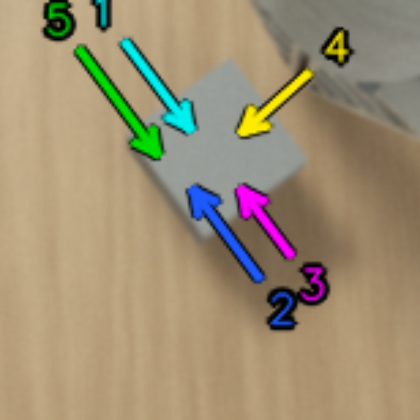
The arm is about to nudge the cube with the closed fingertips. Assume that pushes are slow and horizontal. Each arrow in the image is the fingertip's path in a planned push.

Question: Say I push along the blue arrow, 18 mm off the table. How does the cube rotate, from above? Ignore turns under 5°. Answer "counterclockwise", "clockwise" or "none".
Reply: clockwise
